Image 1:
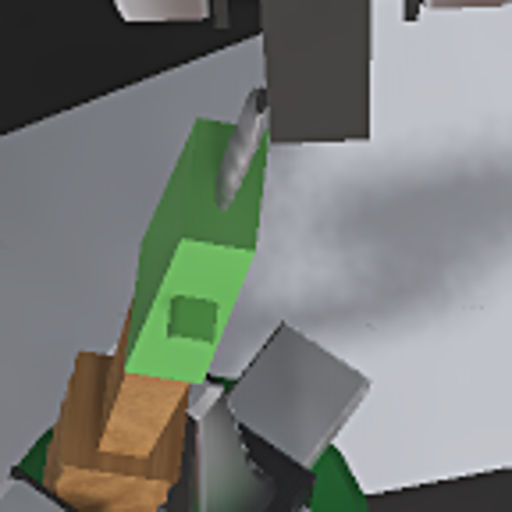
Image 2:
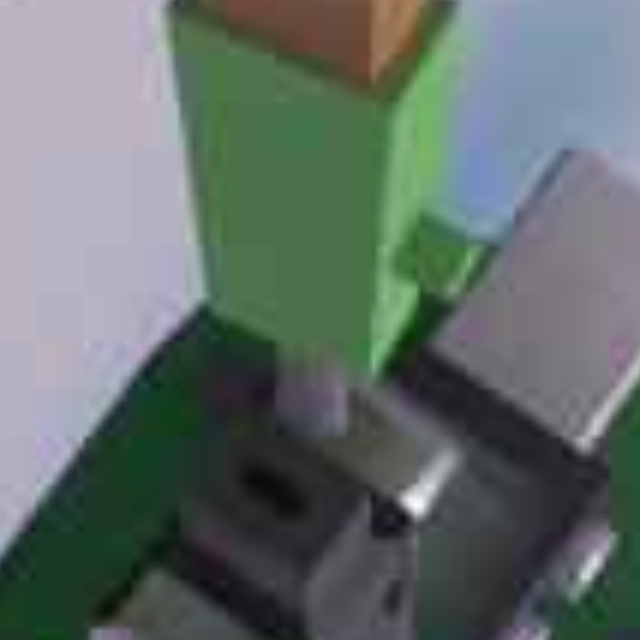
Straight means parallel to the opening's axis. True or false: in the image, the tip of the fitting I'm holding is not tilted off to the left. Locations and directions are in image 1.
True

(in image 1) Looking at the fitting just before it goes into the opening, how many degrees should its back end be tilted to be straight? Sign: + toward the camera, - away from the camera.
+9°

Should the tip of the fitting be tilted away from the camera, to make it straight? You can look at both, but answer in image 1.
Yes

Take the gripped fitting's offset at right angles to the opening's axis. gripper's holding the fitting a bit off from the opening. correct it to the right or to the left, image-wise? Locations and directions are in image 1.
to the right

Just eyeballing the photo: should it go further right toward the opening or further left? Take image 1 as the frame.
It should go further right.

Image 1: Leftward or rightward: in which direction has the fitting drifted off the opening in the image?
Leftward
